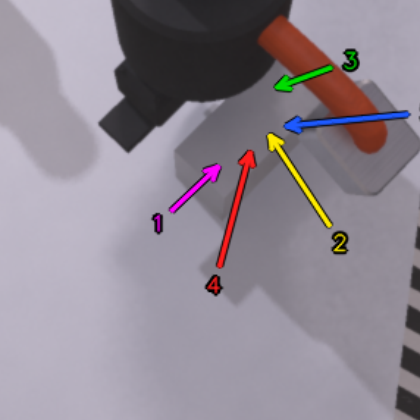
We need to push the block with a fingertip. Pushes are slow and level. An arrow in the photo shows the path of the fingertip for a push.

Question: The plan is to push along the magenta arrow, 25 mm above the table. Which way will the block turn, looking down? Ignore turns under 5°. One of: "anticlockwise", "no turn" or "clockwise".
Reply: no turn
